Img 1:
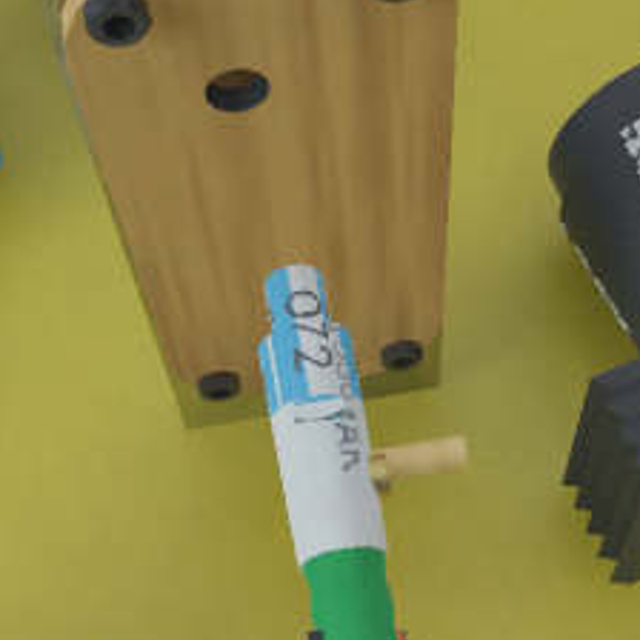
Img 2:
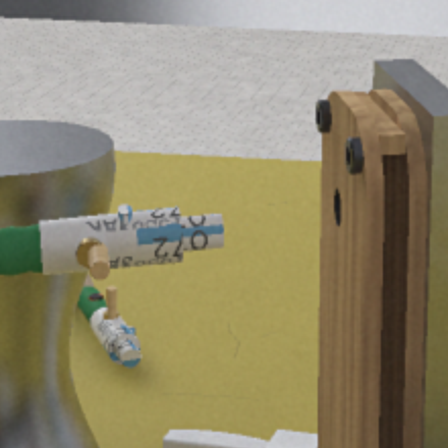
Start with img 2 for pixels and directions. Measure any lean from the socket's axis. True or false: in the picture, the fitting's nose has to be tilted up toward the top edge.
False
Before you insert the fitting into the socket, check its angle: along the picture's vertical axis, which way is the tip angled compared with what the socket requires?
Up
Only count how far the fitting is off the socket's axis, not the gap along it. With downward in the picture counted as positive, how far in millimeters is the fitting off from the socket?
+2.6 mm
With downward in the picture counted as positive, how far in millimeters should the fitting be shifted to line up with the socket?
-2.6 mm
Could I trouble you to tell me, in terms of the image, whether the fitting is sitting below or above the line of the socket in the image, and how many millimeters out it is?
Below, 2.6 mm
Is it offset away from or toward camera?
Toward
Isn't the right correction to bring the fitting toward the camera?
No
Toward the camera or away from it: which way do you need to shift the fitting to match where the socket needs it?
Away
